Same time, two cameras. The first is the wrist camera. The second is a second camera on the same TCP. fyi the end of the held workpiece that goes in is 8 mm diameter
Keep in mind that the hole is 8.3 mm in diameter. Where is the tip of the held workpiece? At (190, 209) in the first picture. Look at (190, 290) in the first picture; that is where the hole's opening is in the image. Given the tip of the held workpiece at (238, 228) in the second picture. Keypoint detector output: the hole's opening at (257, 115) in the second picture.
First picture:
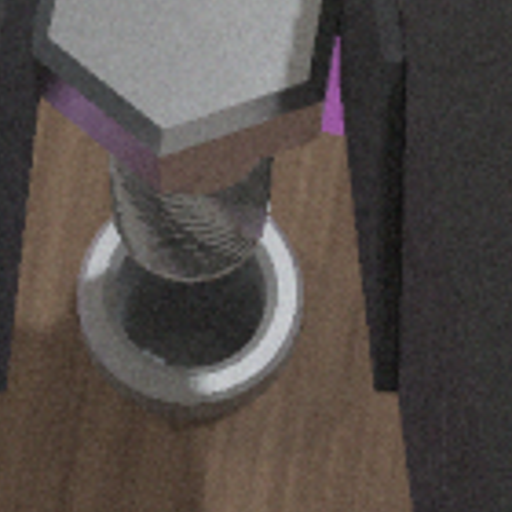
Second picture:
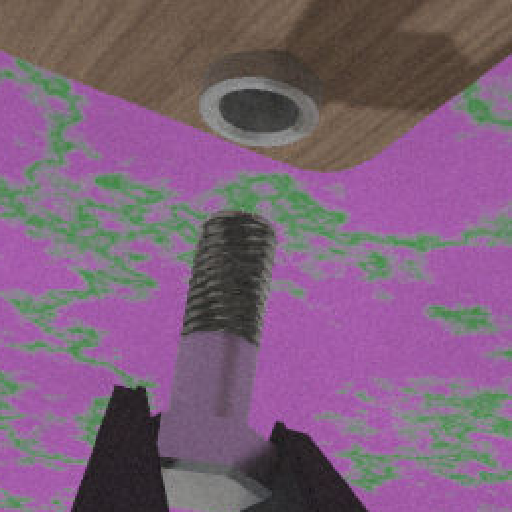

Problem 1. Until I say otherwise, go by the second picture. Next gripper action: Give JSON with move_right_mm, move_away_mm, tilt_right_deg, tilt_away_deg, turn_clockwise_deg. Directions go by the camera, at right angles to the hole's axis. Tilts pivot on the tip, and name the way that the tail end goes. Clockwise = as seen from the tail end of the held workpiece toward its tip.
{"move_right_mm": 0.0, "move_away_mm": -0.1, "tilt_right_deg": 0, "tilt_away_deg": 0, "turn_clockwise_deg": 0}
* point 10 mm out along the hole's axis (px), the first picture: (190, 230)
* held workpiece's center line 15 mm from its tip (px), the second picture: (216, 365)
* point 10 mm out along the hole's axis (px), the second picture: (243, 201)
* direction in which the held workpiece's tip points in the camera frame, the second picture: [0.19, -0.93, 0.31]
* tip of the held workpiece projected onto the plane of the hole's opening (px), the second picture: (257, 116)
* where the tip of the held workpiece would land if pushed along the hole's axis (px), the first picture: (190, 288)
